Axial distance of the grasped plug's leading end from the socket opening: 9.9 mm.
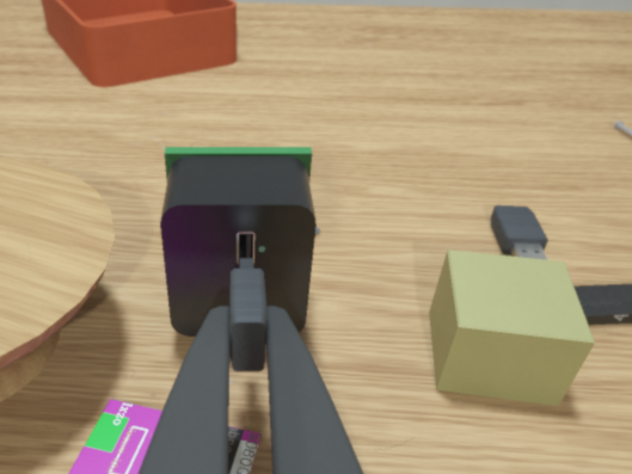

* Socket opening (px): (245, 248)
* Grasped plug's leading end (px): (246, 274)
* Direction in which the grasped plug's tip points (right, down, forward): [0.00, -0.54, 0.84]
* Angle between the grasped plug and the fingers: 10°
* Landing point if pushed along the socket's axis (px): (246, 255)

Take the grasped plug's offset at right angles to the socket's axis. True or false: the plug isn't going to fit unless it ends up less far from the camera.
True

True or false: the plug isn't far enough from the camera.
False

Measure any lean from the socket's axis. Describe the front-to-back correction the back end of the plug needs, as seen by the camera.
Leaning away from the camera

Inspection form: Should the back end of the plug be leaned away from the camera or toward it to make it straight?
The back end should be leaned 10° away from the camera.
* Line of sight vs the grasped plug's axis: 29°
